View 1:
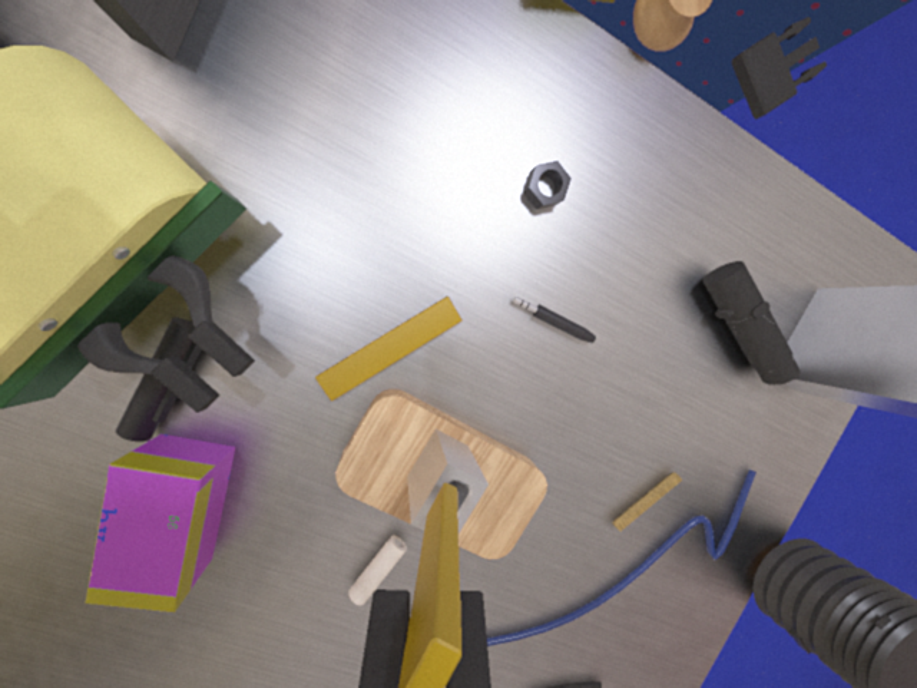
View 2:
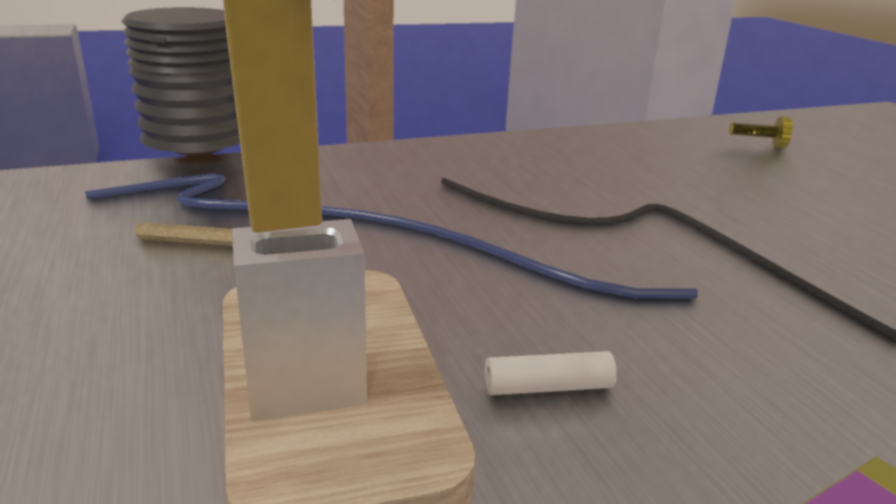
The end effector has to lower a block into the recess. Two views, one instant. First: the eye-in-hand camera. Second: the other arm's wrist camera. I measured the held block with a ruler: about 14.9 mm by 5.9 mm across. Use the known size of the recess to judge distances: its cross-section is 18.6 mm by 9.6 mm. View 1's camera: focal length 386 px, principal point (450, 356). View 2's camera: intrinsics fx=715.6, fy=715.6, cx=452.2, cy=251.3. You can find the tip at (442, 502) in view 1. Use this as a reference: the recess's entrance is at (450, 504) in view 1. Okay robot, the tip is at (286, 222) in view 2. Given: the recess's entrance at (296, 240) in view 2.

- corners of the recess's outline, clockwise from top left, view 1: (451, 479), (472, 489), (448, 529), (427, 519)
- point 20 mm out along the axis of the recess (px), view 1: (458, 534)
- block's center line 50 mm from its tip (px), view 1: (435, 584)
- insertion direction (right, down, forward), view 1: [-0.15, -0.14, 0.98]
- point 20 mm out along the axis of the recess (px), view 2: (291, 158)
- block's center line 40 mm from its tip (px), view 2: (271, 44)
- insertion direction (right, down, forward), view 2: [-0.04, 0.89, 0.45]
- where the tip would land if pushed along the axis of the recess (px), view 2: (288, 254)
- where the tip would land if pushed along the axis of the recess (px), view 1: (439, 492)

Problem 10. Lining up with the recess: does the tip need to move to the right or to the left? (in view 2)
right

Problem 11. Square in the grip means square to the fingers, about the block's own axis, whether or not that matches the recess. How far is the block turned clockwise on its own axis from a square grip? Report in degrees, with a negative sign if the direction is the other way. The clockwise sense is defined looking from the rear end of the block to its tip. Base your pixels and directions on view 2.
26

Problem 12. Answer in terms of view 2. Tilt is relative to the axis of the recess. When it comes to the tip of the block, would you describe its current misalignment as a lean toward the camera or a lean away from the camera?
Away

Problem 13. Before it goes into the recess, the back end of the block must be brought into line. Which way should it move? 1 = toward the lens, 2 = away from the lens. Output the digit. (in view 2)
2

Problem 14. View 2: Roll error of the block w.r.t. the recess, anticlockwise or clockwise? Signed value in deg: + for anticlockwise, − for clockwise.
2

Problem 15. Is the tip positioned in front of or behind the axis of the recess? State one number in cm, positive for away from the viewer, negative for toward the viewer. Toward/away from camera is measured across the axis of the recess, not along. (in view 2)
-0.65

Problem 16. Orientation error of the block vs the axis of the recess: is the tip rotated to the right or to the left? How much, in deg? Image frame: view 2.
right, 1°

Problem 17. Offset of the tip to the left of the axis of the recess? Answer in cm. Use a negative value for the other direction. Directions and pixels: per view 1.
0.28

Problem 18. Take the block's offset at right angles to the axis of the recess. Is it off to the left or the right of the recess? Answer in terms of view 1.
left
